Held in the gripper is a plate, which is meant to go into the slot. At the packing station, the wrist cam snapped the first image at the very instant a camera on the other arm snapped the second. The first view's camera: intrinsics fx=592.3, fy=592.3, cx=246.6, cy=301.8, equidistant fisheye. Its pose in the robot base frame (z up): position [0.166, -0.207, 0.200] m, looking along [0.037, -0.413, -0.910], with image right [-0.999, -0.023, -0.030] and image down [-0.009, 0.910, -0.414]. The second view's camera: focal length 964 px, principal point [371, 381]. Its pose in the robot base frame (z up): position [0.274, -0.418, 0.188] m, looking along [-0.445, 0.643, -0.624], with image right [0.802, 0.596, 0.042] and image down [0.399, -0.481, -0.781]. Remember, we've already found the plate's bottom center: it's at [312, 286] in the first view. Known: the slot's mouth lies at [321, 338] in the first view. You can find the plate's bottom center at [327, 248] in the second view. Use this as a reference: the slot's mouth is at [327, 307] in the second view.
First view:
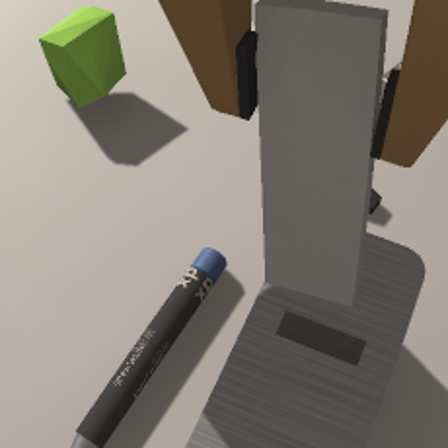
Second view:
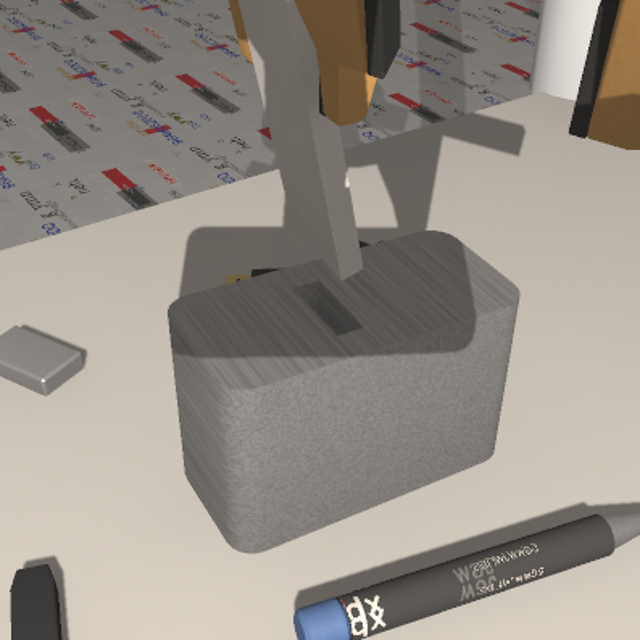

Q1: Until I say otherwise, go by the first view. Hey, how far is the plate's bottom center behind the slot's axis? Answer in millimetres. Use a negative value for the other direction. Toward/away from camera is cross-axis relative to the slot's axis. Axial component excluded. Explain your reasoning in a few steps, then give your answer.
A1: The first view: bottom at [312, 286], slot at [321, 338]
The second view: bottom at [327, 248], slot at [327, 307]
Let g be the gap along the axis, d the offset away from the first view's camera, and s the offset to the right in the first view
s ≈ -4.7 mm
In the first view it looks 11.3 mm out along the axis: 0.37 g + 0.93 d + 0.04 s = 11.3
In the second view it looks 13.3 mm out along the axis: 0.83 g - 0.36 d + 0.43 s = 13.3
Solving: g = 20.3 mm, d = 4.3 mm
Final answer: +4.3

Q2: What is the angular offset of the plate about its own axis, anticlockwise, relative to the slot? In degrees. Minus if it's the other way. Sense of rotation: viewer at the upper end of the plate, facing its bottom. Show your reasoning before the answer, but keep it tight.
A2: Across its bottom, its midline runs from [269, 275] to [355, 298]
Matched to the slot, that would run from [270, 274] to [355, 299]
So it's rolled about 2° anticlockwise
Final answer: +2

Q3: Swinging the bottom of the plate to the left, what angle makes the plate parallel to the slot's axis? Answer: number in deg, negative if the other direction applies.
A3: +5

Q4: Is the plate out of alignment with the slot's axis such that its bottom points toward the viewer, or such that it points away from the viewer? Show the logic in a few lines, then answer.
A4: If it were straight, the plate would be seen about 26° from end-on
It's seen about 43° from end-on
Its upper end leans 43 - 26 = 17° away from the viewer, so its bottom points toward the viewer
Final answer: Toward

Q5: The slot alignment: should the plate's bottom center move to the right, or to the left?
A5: Right

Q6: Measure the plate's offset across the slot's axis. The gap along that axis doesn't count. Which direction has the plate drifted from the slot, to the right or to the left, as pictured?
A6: It has drifted to the left.
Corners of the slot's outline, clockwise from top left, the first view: [286, 310], [366, 341], [357, 366], [275, 334]
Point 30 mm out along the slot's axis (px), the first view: [332, 288]
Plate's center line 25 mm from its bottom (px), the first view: [315, 204]
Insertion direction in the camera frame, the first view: [0.03, 0.41, 0.91]
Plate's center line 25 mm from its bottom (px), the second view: [310, 163]
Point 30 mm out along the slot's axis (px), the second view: [329, 198]
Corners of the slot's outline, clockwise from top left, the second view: [292, 288], [318, 280], [364, 327], [337, 335]
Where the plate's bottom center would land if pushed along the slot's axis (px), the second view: [326, 322]
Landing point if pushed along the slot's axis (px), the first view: [306, 320]
